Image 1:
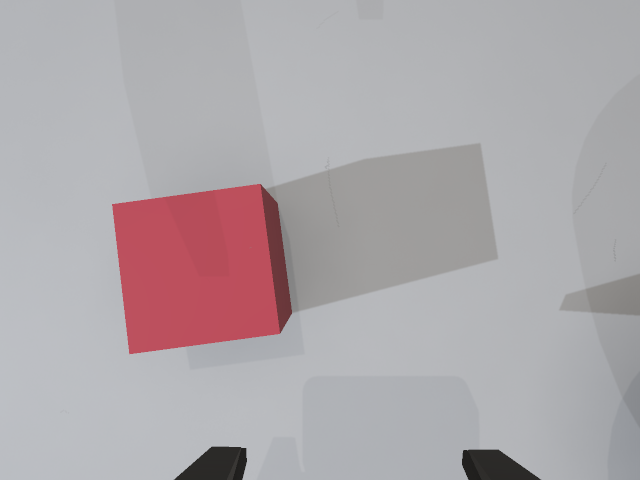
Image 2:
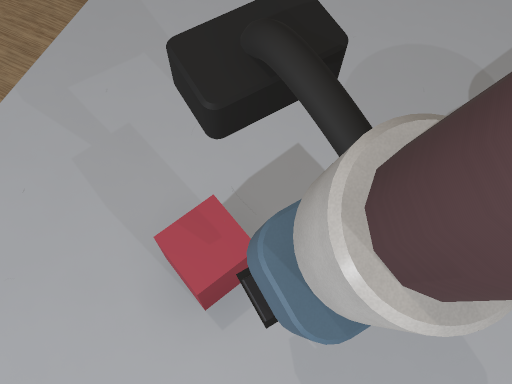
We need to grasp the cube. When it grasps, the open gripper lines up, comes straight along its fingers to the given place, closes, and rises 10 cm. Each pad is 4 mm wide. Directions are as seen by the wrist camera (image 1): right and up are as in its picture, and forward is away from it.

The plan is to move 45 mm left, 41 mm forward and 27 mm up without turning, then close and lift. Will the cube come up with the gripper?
Yes.
